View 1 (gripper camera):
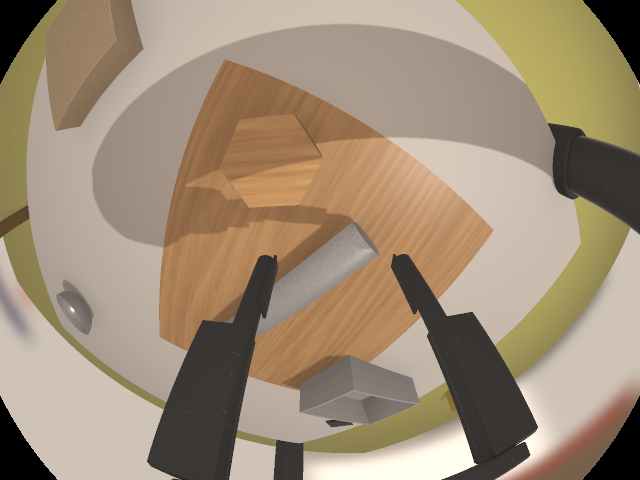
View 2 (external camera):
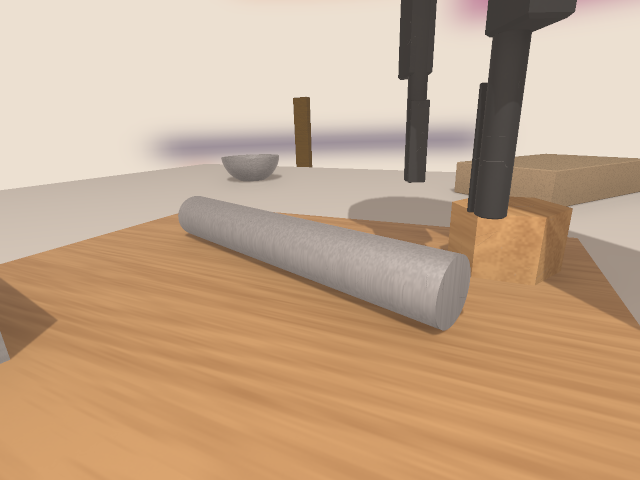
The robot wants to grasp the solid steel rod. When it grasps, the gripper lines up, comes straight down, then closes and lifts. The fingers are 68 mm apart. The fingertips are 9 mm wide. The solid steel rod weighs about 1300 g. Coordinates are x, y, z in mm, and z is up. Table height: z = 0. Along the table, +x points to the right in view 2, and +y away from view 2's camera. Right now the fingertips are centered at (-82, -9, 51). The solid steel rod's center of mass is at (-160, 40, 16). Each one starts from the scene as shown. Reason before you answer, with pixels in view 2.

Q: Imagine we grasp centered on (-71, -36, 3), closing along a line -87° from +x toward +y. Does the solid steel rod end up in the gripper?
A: Open fingertips: (447, 285) and (535, 377)
Their height above the table: 3 mm
Way in: clear.
The fingers overlap it by 23 mm from their tips.
They only catch its edge, so the first finger pushes it aside.
Answer: No

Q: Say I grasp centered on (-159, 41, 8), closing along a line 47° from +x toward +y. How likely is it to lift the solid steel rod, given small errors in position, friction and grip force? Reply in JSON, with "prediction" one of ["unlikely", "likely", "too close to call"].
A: Open fingertips: (238, 269) and (322, 239)
Their height above the table: 8 mm
Way in: clear.
The fingers overlap it by 24 mm from their tips.
Width at the pads: 31 mm
Once gripped, the pads press on it head-on.
Weight: about 1300 g
Center of mass: (282, 240), 1 mm horizontally from the middle of where it's gripped
The pads can hold that.
Answer: {"prediction": "likely"}

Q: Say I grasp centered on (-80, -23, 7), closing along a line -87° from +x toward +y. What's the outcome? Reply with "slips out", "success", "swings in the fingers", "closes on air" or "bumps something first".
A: Open fingertips: (423, 269) and (489, 343)
Their height above the table: 7 mm
Way in: clear.
The fingers overlap it by 24 mm from their tips.
They meet a corner or a slope.
That's too steep for friction to hold.
Answer: slips out

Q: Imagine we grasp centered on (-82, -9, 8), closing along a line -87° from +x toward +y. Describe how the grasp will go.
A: Open fingertips: (412, 257) and (467, 319)
Their height above the table: 8 mm
Way in: clear.
The fingers overlap it by 23 mm from their tips.
They meet a corner or a slope.
That's too steep for friction to hold.
Answer: It slips out as the fingers close.

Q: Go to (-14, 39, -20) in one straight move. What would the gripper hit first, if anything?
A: Path of the gripper's tip: (441, 193) to (516, 288)
Height above the table: 51 mm to -20 mm
After 37 mm, a finger hits the hexagonal wooden block at (452, 201).
Answer: The hexagonal wooden block
